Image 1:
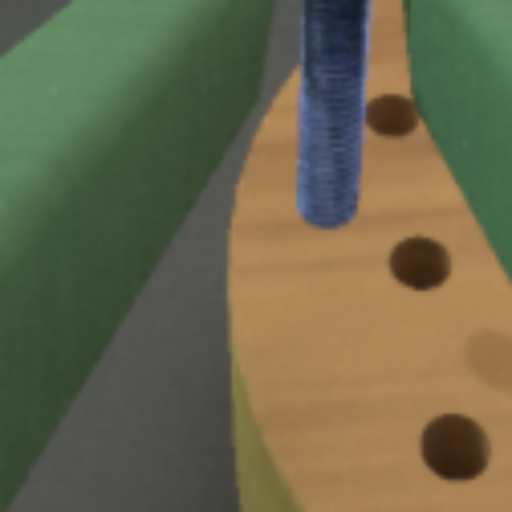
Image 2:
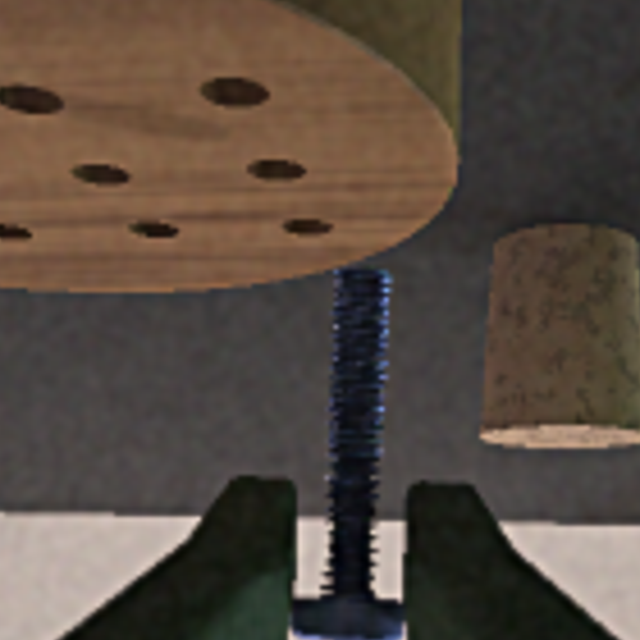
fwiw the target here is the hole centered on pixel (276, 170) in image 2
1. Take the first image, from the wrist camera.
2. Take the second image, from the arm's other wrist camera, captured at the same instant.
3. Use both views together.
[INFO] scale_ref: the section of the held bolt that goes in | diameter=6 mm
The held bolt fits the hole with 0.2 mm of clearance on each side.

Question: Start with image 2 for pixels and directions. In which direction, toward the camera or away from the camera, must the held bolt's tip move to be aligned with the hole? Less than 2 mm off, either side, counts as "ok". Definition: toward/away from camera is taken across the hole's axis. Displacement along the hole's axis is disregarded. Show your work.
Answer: Image 2: leading end at (362, 271), hole at (276, 170)
Image 1: leading end at (327, 206), hole at (420, 262)
Let g be the gap along the axis, d the offset away from image 2's camera, and s the offset to the right in image 2
s ≈ 9.3 mm
In image 2 it looks 9.7 mm out along the axis: 0.94 g + 0.35 d - 0.01 s = 9.7
In image 1 it looks 4.1 mm out along the axis: 0.6 g + 0.8 d - 0.05 s = 4.1
Solving: g = 11.5 mm, d = -2.9 mm
Answer: Away

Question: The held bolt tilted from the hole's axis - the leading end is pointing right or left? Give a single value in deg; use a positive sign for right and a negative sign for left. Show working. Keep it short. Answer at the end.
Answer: Leading end at (362, 271)
30 mm back along its center line: (350, 564)
If it were straight, that would be at (354, 565)
The difference has a component of 3.9 px left
At about 10.0 px/mm, that's 3.9 / 10.0 = 0.4 mm
Its rear end leans asin(0.4 / 30) = 1° that way, so its leading end points right
Answer: 1

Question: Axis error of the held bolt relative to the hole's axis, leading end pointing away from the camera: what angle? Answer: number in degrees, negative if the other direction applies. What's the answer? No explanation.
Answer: -3

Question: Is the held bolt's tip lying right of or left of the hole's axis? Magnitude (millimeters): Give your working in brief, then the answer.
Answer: Leading end at (362, 271), hole at (276, 170)
Gap along the axis ≈ 11.6 mm
Pushed straight in, it lands at (365, 163)
Its miss has a component of 88.6 px right
Scale that way ≈ 9.48 px/mm
Offset = 88.6 / 9.48 = 9.3 mm
Answer: 9.3 mm right
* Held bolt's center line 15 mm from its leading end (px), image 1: (332, 89)
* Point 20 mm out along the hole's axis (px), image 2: (269, 354)
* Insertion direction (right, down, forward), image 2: [0.03, -0.99, 0.14]
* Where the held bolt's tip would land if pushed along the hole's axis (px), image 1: (325, 282)

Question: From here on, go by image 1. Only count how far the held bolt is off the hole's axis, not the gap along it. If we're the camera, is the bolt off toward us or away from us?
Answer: toward us

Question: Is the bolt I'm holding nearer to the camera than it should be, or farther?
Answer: It's nearer than it should be.
